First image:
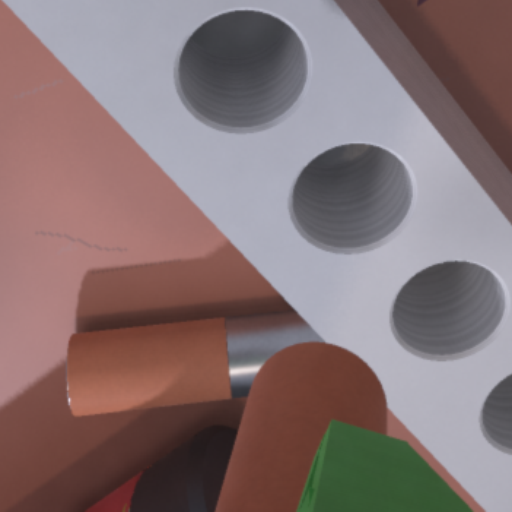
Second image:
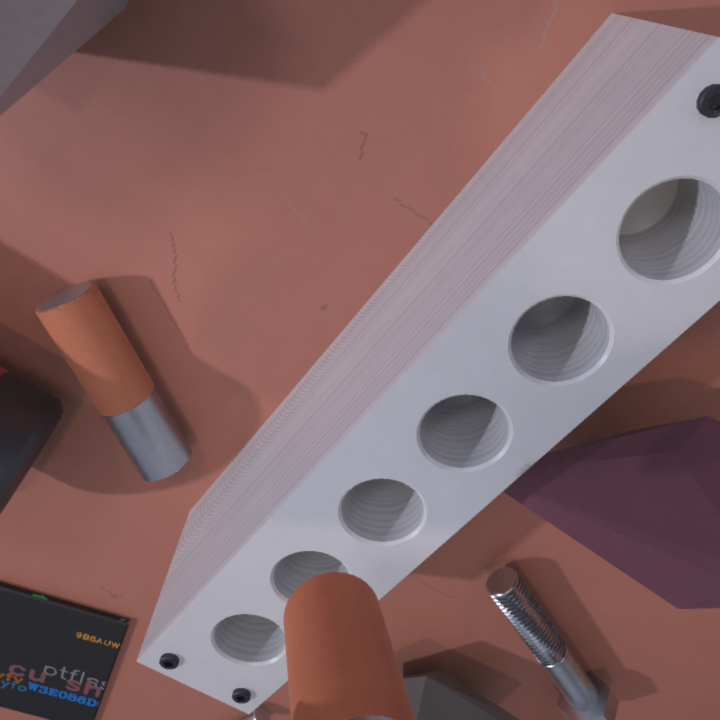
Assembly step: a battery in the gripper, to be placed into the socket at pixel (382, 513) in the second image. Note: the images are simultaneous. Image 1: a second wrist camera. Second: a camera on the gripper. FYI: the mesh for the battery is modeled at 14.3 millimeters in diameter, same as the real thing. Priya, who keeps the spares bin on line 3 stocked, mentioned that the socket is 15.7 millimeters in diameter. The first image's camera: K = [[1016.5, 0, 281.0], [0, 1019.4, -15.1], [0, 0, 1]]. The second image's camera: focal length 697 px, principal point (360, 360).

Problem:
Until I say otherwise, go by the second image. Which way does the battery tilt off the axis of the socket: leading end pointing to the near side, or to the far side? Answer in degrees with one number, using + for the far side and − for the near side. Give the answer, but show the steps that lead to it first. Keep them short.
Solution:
If it were straight, the battery would be seen about 50° from end-on
It's seen about 34° from end-on
Its back end leans 50 - 34 = 16° to the near side, so its leading end points to the far side
So: +16

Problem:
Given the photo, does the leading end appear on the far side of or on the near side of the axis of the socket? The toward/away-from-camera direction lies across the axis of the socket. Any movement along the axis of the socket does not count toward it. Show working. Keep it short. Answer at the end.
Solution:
The second image: leading end at (331, 614), socket at (382, 513)
The first image: leading end at (318, 406), socket at (353, 199)
Let g be the gap along the axis, d the offset away from the second image's camera, and s the offset to the right in the second image
s ≈ -7.7 mm
In the second image it looks 14.7 mm out along the axis: 0.67 g + 0.74 d + 0.03 s = 14.7
In the first image it looks -9.4 mm across the axis (right is positive): 0.84 d + 0.55 s = -9.4
Solving: g = 29.1 mm, d = -6.1 mm
So: near side

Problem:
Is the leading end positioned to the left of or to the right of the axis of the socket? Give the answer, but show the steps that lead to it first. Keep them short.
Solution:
Leading end at (331, 614), socket at (382, 513)
Gap along the axis ≈ 29.1 mm
Pushed straight in, it lands at (342, 485)
Its miss has a component of 41.4 px left
Scale that way ≈ 5.37 px/mm
Offset = 41.4 / 5.37 = 7.7 mm
So: left

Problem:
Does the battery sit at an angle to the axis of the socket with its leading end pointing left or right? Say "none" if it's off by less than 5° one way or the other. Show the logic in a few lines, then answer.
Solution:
Leading end at (331, 614)
10 mm back along its center line: (340, 657)
If it were straight, that would be at (326, 674)
The difference has a component of 12.9 px right
At about 7.42 px/mm, that's 12.9 / 7.42 = 1.7 mm
Its back end leans asin(1.7 / 10) = 10° that way, so its leading end points left
So: left
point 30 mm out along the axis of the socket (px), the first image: (401, 365)
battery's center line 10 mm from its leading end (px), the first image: (309, 462)
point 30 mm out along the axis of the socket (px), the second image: (382, 649)
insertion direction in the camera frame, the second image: [0.03, -0.50, 0.87]
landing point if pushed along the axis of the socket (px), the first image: (289, 238)

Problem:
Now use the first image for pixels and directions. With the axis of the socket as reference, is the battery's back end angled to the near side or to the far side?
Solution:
near side

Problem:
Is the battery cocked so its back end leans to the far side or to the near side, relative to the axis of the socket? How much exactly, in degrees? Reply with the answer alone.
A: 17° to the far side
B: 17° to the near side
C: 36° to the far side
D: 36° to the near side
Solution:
B
